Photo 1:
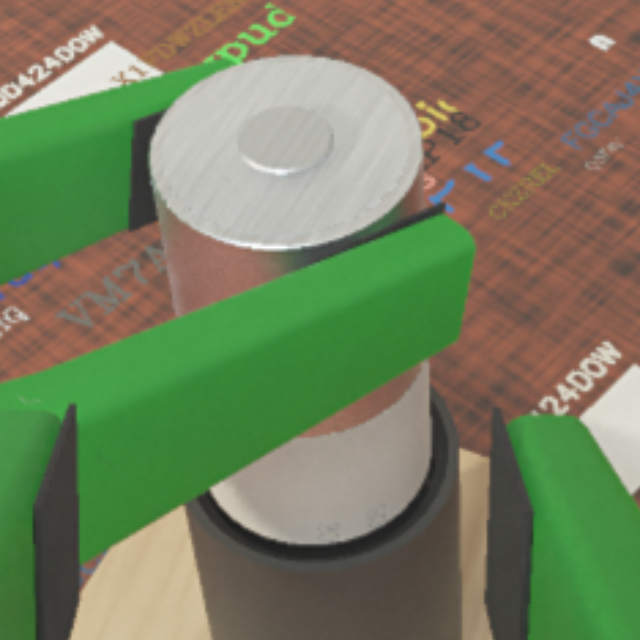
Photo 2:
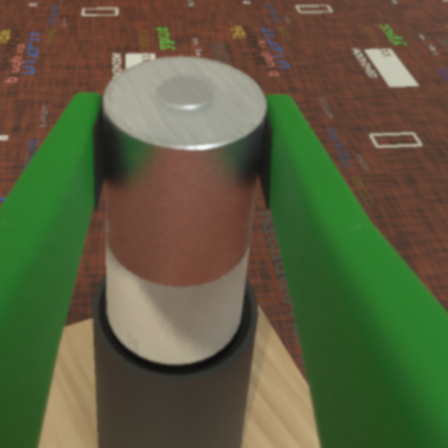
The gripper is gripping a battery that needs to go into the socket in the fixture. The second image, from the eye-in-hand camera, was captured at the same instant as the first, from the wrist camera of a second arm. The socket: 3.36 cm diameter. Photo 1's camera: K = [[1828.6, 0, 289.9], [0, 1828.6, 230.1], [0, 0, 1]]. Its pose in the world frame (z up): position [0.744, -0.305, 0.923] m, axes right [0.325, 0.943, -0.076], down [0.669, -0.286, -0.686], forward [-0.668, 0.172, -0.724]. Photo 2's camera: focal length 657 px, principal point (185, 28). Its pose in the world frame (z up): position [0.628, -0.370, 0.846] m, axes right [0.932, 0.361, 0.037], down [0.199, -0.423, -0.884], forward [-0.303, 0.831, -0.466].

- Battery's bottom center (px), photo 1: (316, 449)
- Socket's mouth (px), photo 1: (317, 451)
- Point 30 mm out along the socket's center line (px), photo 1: (302, 315)
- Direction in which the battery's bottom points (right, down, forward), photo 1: [0.07, 0.68, 0.73]
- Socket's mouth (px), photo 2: (175, 304)
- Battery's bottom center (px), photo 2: (174, 303)
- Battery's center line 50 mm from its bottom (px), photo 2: (182, 139)
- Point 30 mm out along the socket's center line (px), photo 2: (179, 212)
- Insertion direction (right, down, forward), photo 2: [-0.04, 0.88, 0.47]
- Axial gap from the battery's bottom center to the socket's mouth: 0.02 cm
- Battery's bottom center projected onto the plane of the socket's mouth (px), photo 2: (174, 304)
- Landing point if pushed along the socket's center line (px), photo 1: (316, 450)

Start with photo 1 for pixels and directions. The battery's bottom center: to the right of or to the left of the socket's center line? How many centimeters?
Left, 0.02 cm

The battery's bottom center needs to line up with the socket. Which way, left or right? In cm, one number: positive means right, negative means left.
0.02
